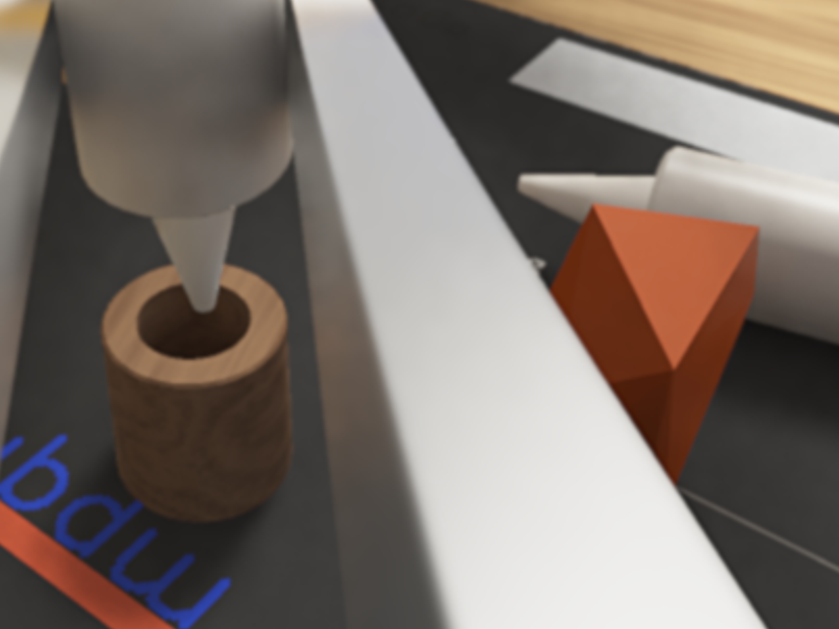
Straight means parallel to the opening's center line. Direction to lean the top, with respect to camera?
Away from the camera.

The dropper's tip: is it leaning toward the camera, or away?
away

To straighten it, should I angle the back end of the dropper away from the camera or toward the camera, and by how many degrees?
Away from the camera, 3 degrees

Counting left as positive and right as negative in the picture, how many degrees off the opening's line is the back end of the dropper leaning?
2°

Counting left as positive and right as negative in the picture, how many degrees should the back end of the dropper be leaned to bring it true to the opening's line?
-2°

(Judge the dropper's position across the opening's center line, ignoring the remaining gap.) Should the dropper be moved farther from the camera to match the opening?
Yes

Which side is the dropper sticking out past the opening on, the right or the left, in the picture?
right
